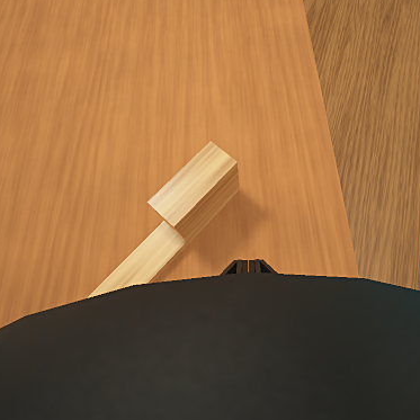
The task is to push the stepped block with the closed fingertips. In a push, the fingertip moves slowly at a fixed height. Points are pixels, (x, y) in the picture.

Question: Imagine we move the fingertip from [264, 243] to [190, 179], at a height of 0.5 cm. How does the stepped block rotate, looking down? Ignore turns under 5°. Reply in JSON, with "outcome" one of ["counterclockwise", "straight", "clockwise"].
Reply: {"outcome": "counterclockwise"}
